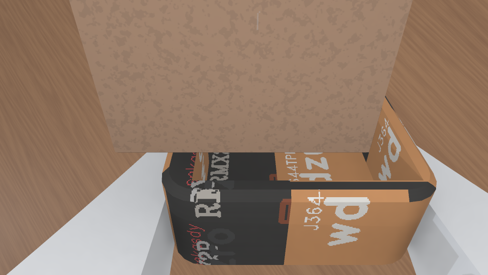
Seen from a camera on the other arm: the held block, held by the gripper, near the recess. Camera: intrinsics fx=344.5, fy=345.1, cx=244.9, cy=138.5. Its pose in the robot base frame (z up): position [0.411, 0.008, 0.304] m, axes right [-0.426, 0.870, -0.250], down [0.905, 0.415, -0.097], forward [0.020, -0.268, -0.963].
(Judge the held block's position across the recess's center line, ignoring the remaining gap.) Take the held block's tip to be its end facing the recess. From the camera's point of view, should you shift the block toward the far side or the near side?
The far side
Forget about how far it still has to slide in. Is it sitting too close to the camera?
Yes
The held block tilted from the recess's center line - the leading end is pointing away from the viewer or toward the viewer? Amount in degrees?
0°
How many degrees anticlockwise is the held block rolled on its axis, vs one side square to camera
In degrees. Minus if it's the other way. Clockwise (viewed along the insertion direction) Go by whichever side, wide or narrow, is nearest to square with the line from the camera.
0
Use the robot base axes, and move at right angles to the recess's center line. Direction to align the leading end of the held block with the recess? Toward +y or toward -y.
+y
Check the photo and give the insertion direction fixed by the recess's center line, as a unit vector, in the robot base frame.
[0.73, 0.16, -0.67]
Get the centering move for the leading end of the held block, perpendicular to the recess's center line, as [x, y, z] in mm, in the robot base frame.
[-9.2, 7.7, -8.1]
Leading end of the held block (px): (242, 90)
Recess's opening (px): (294, 115)
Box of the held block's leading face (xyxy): [115, 49, 368, 153]
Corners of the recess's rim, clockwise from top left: (210, 72), (361, 72), (423, 180), (191, 180)
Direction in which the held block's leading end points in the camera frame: [0.00, 0.79, 0.61]
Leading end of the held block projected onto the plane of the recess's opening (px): (243, 132)
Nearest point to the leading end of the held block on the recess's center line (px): (298, 74)
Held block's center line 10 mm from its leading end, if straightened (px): (242, 44)
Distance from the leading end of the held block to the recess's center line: 14.5 mm
